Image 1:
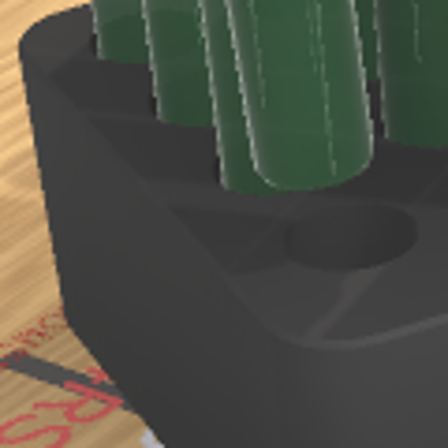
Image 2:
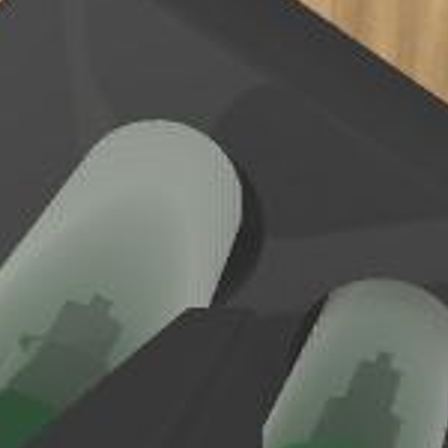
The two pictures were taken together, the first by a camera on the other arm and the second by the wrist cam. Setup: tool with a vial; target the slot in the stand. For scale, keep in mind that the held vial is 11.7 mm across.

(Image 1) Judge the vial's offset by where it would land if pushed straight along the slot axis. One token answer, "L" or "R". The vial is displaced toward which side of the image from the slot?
L
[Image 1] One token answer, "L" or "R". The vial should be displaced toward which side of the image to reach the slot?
R
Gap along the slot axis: 9.2 mm
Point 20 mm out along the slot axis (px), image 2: [121, 284]
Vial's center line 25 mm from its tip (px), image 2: [117, 275]
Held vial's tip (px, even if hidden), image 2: [159, 200]
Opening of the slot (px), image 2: [170, 227]
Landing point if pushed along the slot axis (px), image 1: [324, 252]
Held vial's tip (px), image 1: [315, 165]
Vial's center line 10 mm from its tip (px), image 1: [300, 65]
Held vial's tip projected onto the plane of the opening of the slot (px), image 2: [180, 177]
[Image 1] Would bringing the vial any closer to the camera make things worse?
Yes
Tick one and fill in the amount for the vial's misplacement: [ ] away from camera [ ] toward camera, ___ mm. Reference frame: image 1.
Toward camera, 2.7 mm
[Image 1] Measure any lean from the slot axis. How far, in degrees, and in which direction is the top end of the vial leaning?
3° to the left
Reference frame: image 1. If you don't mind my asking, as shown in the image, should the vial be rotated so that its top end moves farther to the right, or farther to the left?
Its top end should move 3° farther to the right.
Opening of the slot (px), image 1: [350, 236]
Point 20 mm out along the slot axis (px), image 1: [332, 42]
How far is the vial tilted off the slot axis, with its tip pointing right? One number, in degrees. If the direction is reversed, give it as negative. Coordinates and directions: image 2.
-4
